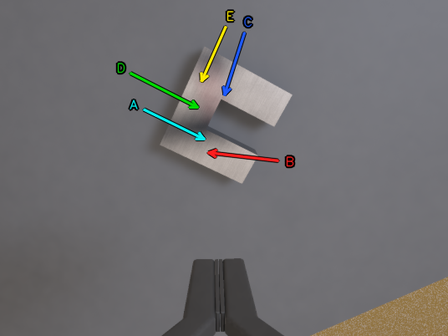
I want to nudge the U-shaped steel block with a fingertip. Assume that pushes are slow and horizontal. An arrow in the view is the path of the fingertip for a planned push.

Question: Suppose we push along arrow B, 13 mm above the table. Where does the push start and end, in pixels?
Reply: From (277, 160) to (209, 152)

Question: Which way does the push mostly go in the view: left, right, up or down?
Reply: left

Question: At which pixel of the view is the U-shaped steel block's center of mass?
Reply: (220, 116)

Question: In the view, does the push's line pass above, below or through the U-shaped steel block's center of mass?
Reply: Below it

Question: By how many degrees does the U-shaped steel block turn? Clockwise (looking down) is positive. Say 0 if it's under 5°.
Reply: 39
